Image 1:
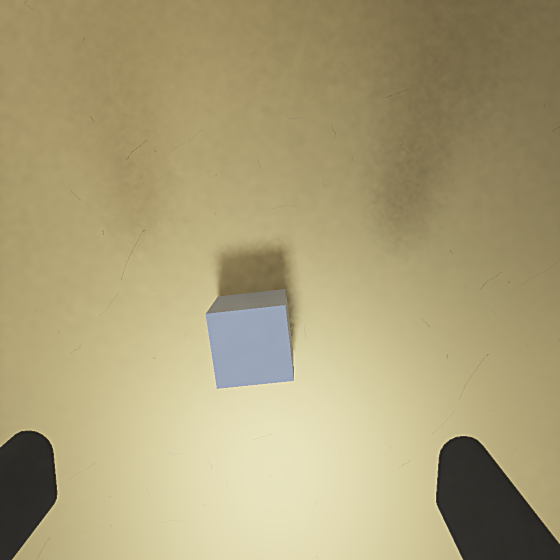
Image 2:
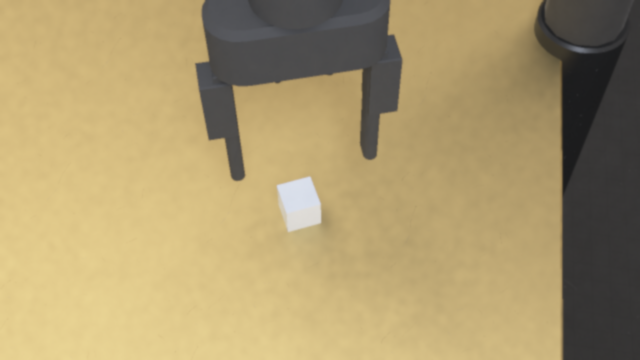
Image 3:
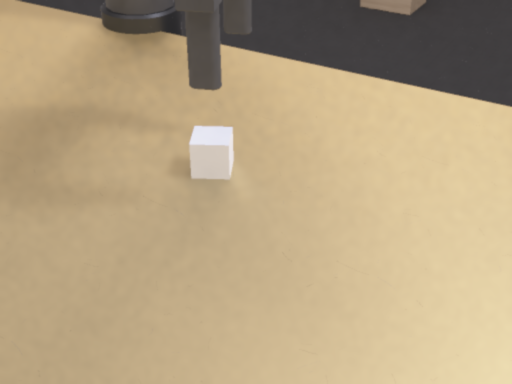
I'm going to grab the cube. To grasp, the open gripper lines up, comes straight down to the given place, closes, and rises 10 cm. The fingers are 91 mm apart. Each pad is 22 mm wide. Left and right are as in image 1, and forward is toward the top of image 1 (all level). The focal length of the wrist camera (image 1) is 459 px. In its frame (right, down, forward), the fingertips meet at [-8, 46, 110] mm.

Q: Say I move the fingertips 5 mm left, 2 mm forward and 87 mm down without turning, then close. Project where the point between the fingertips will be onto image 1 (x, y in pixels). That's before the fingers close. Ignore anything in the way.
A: [252, 345]

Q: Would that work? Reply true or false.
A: true

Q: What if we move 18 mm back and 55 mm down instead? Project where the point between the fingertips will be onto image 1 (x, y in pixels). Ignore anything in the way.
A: [260, 428]

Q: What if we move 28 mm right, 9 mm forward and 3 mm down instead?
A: [360, 434]

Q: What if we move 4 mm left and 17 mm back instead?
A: [228, 534]
